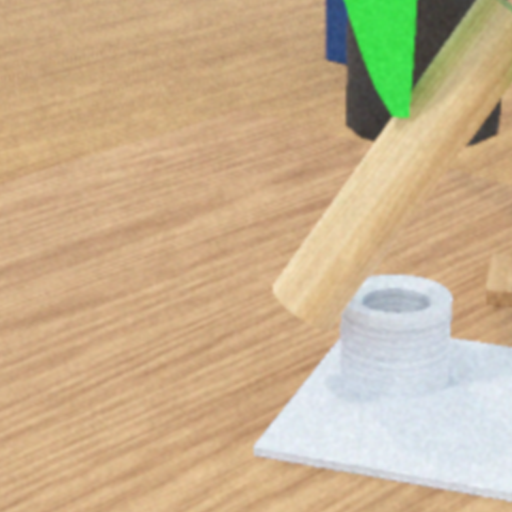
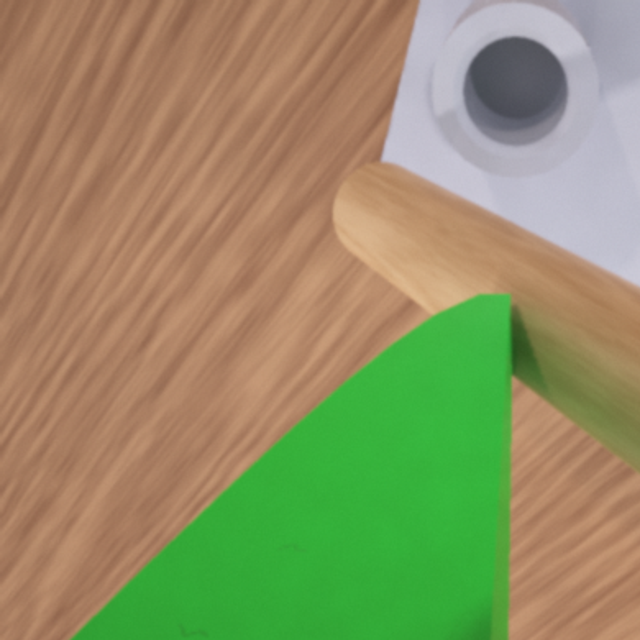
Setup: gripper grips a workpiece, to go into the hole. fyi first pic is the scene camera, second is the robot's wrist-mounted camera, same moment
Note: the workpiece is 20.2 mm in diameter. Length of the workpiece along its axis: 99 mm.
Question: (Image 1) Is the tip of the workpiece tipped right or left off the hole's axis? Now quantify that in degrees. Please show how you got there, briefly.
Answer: Tip at [302, 306]
50 mm back along its center line: [406, 163]
If it were straight, that would be at [303, 134]
The difference has a component of 103.3 px right
At about 3.72 px/mm, that's 103.3 / 3.72 = 27.8 mm
Its rear end leans asin(27.8 / 50) = 34° that way, so its tip points left
=> Left, 34°
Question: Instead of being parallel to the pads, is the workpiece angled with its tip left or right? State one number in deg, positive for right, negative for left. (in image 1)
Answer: -34
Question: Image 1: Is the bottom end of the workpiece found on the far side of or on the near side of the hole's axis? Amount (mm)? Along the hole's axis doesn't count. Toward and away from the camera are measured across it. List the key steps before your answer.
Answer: Image 1: tip at [302, 306], hole at [396, 296]
Image 2: tip at [380, 211], hole at [515, 95]
Let g be the gap along the axis, d the offset away from image 1's camera, and s the offset to the right in image 1
s ≈ -27.0 mm
In image 1 it looks -3.8 mm out along the axis: 0.92 g + 0.39 d + 0.01 s = -3.8
In image 2 it looks 23.9 mm out along the axis: 0.22 g - 0.98 d - 0.04 s = 23.9
Solving: g = 5.5 mm, d = -22.0 mm
=> Near side, 22.0 mm
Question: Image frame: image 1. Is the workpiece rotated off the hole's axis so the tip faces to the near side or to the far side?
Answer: Near side
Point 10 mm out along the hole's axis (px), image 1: [397, 264]
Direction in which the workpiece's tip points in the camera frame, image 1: [-0.57, 0.75, 0.35]
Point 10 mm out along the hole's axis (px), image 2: [514, 108]
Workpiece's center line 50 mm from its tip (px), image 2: [513, 295]
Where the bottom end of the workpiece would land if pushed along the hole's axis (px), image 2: [385, 202]
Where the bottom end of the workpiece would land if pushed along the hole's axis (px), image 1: [302, 325]
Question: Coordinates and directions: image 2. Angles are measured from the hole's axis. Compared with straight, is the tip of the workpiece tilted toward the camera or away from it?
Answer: The tip is tilted 15° away from the camera.
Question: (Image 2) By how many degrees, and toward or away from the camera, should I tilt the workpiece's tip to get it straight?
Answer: 15 degrees, toward the camera.
